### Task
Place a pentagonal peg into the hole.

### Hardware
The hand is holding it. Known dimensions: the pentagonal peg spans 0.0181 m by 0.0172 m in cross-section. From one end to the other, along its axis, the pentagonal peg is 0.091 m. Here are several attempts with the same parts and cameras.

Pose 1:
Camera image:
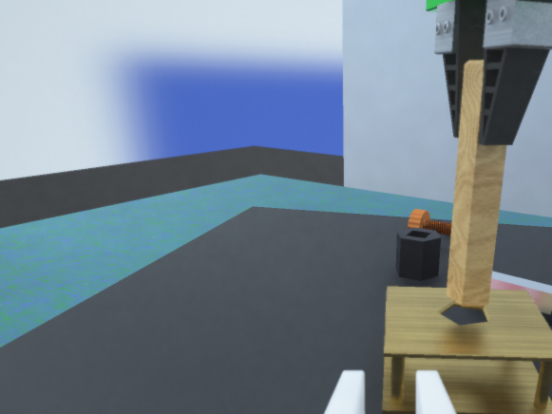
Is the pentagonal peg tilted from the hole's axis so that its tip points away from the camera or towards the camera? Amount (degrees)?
0 degrees
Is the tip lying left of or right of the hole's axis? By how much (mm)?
Right, 1 mm

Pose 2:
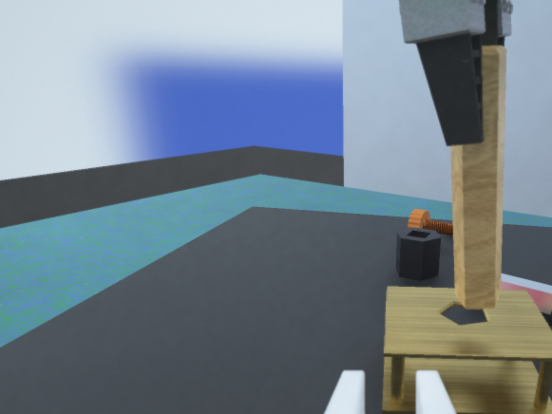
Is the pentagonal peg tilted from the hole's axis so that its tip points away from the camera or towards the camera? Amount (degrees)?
Away, 9 degrees
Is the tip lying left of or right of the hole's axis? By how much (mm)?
Right, 5 mm
